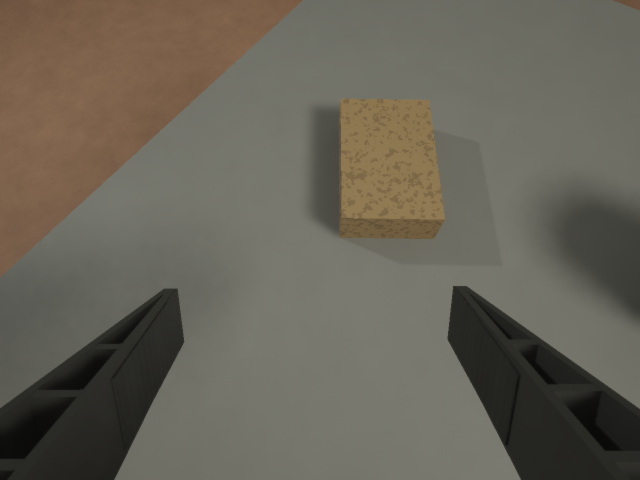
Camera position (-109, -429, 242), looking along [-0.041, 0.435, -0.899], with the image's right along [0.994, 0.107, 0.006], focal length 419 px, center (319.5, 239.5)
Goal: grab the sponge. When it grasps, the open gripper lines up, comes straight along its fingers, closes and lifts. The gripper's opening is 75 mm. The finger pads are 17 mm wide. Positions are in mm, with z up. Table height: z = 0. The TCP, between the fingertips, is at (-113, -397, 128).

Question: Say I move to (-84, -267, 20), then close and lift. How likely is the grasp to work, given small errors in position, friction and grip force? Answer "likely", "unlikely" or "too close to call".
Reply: likely
